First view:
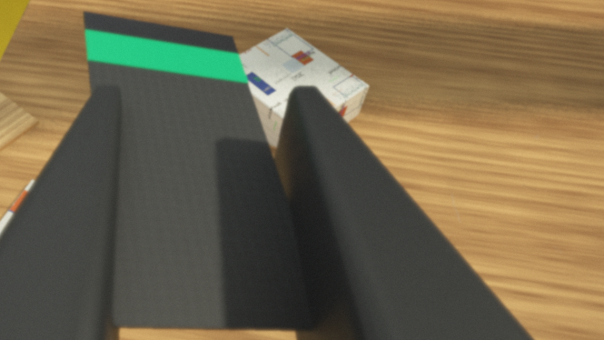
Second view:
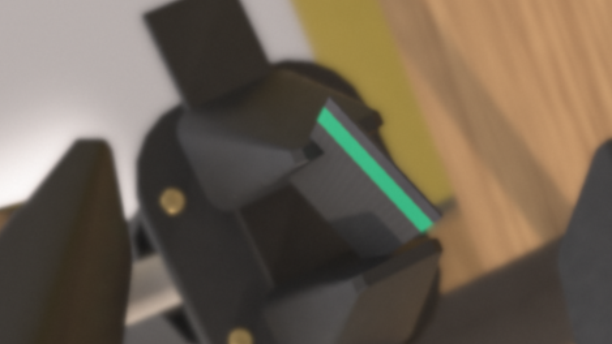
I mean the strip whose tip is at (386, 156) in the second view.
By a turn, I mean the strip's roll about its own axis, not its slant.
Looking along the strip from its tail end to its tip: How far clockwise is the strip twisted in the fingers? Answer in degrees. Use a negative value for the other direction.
16
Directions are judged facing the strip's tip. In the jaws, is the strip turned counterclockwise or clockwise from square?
Counterclockwise
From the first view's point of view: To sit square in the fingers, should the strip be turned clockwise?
No
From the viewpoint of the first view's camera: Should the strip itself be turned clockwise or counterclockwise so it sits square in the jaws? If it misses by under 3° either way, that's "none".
Counterclockwise
